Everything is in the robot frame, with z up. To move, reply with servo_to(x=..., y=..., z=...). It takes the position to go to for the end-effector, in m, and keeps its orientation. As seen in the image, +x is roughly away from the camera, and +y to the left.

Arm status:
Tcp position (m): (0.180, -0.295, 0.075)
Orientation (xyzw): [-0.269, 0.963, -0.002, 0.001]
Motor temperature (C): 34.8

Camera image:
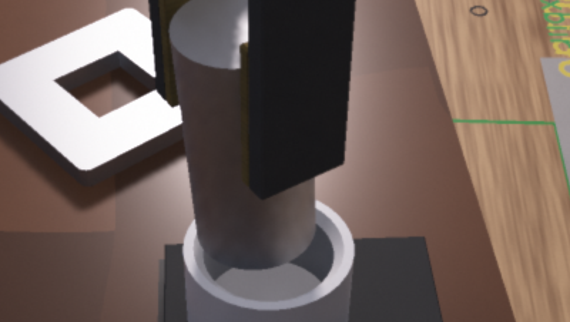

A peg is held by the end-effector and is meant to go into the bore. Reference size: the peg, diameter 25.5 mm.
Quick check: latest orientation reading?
[-0.269, 0.963, -0.002, 0.001]
